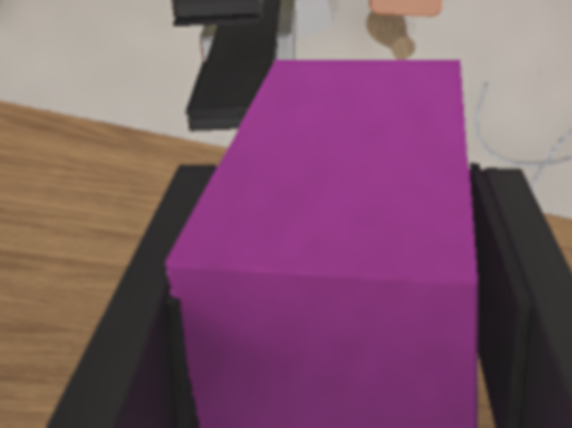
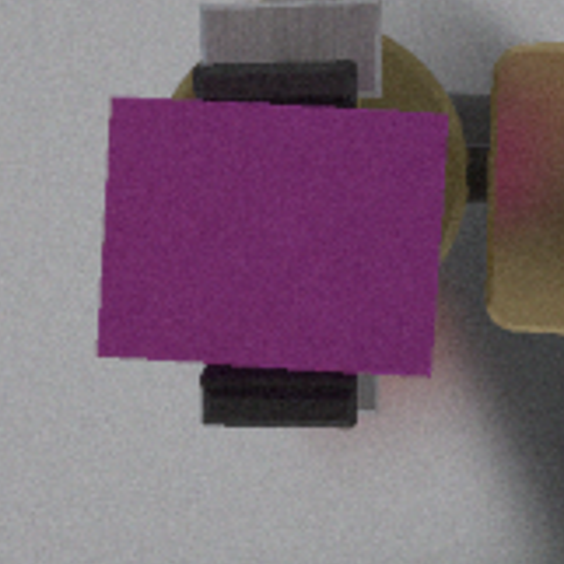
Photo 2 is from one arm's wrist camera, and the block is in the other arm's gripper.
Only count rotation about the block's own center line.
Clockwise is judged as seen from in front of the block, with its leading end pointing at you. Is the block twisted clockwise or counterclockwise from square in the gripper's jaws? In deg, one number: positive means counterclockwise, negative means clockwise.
-4

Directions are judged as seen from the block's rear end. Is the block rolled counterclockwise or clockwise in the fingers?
counterclockwise

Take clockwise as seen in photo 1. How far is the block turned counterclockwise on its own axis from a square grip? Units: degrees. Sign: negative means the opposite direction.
+4

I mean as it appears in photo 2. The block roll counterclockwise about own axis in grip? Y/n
no
